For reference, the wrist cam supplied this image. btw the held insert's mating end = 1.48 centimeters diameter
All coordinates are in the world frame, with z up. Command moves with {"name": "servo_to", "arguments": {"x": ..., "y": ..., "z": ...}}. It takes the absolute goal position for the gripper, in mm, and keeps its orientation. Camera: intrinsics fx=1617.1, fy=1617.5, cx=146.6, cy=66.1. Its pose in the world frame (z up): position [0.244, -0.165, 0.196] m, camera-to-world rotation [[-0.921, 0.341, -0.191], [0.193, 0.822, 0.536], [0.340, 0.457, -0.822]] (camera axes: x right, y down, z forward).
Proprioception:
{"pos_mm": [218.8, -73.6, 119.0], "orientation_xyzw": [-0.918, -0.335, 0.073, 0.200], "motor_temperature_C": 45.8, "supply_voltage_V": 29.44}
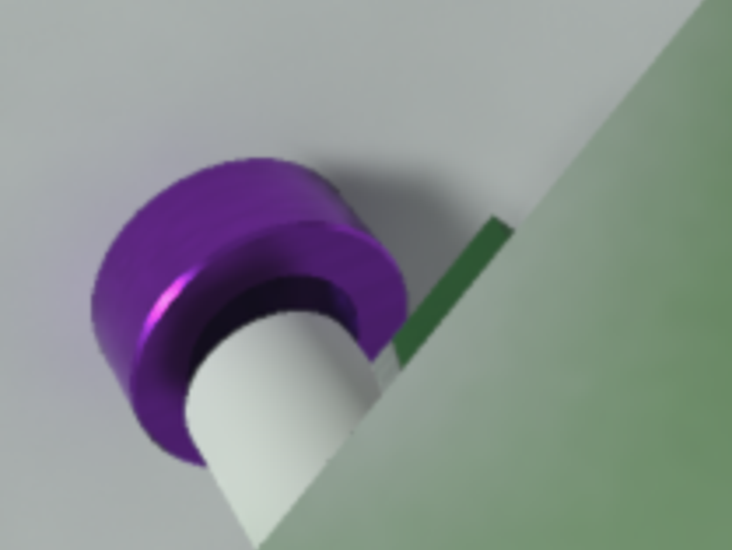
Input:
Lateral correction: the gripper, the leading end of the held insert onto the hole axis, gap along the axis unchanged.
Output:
{"name": "servo_to", "arguments": {"x": 217.0, "y": -73.5, "z": 119.0}}

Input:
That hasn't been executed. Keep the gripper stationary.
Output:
{"name": "servo_to", "arguments": {"x": 218.8, "y": -73.6, "z": 119.0}}
